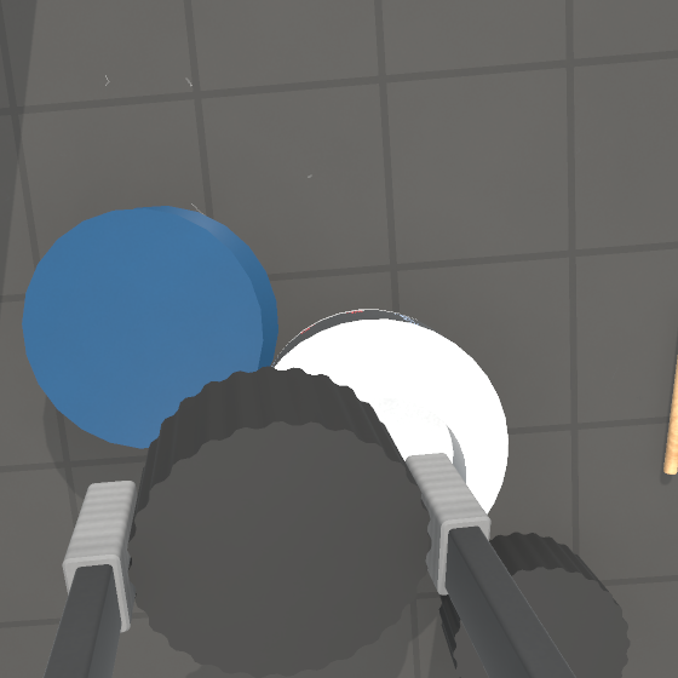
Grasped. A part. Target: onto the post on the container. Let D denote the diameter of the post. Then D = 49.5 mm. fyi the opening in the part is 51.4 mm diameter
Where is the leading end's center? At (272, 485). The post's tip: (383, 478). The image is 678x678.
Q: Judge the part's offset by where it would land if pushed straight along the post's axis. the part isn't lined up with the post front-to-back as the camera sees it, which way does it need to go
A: back, away from the camera
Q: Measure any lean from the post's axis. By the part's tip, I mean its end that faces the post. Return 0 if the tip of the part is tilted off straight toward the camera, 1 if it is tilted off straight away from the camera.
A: 0
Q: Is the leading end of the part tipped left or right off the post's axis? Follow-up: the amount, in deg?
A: 8 deg left
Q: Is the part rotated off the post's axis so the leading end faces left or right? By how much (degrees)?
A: 8 deg left
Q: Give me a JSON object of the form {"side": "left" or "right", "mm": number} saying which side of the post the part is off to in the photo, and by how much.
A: {"side": "left", "mm": 25.6}
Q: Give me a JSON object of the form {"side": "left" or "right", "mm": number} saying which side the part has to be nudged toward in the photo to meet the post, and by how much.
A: {"side": "right", "mm": 25.6}
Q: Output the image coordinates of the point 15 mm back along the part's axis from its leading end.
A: (278, 524)
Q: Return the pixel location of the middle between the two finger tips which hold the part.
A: (275, 500)
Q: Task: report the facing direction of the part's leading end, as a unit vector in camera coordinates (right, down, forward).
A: [-0.14, -0.36, 0.92]
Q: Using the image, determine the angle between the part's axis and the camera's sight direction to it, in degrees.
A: 31
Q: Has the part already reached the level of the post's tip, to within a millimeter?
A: no
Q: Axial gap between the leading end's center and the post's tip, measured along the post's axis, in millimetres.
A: 18.3 mm
